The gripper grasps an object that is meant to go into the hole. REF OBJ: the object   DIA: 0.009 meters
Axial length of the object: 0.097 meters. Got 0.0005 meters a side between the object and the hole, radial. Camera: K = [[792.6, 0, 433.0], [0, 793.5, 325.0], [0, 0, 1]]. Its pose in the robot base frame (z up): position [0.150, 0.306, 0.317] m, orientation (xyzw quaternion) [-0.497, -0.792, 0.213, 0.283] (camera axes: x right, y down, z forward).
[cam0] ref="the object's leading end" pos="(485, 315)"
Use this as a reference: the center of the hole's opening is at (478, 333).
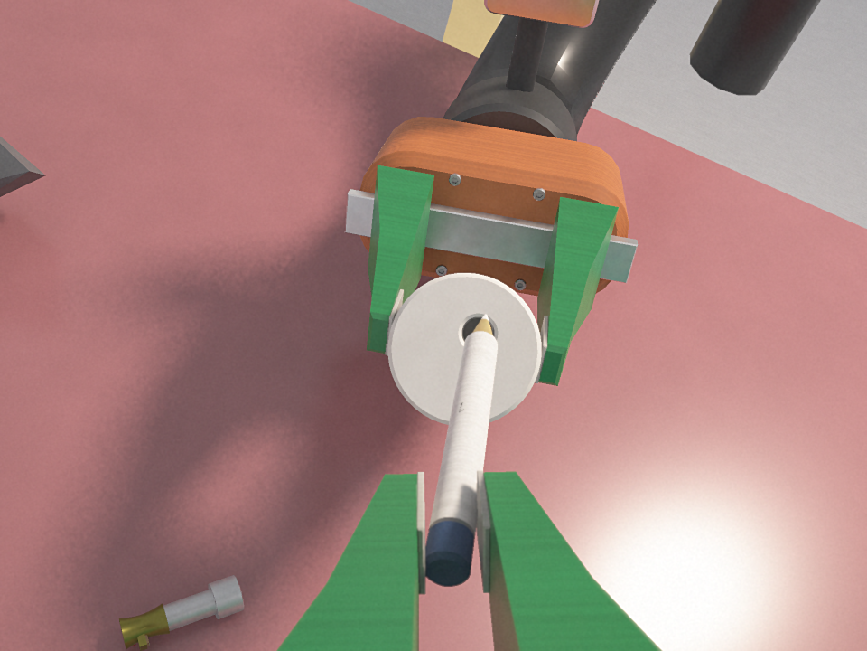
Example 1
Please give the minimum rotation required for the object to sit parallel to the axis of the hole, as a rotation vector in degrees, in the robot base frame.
[6, -29, -5]
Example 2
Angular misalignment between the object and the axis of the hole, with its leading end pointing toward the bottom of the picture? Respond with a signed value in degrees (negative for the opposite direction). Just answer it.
-30
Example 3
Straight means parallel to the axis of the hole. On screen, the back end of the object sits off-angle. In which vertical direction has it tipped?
Down
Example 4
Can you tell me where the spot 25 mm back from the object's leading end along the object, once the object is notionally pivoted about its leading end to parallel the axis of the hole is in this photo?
(486, 313)
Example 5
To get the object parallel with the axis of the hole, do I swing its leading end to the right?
no
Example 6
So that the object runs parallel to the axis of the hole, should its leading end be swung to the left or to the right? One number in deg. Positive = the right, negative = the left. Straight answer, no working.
-5
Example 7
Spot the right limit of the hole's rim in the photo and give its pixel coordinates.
(494, 333)
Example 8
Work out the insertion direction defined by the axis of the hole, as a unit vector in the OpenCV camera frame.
[0.06, 0.01, 1.00]
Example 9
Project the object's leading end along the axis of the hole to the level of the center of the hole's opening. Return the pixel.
(485, 316)
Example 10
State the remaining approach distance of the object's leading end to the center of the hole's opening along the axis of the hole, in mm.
Can't tell exactly from nearly end-on: probably 3 to 28 mm. A look from the side would help.
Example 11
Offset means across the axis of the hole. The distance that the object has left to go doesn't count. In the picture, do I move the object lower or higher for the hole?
Move it lower in the picture.
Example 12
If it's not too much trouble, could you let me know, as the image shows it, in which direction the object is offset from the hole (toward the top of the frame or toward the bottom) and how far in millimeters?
Toward the top of the frame, 5 mm
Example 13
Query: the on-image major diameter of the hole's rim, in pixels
33
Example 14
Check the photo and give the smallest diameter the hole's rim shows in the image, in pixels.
33
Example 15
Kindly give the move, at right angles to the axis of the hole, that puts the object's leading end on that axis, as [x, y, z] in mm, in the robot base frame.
[4.0, 0.1, -3.6]
